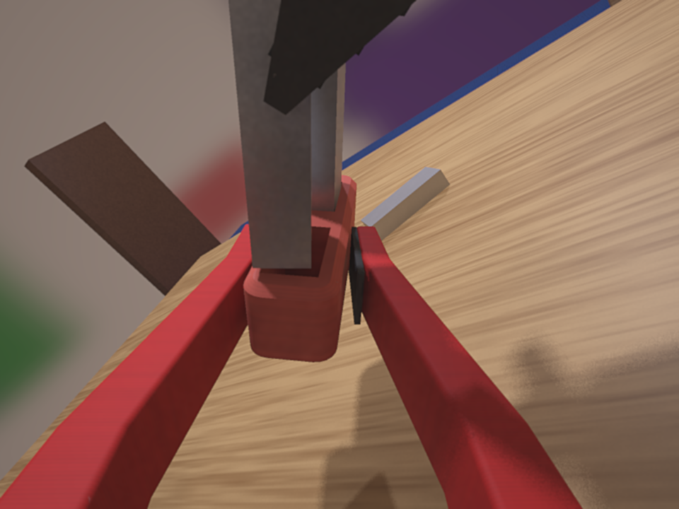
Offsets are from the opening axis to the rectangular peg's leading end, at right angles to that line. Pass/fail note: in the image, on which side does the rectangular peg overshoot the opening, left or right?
Left

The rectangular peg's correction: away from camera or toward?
Away from the camera.

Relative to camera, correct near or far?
Far

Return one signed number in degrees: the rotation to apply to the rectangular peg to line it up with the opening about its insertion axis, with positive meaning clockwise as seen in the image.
9

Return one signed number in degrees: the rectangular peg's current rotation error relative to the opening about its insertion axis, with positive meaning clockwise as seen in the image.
-9

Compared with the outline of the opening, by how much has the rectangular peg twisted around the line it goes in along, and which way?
Anticlockwise, 9°.
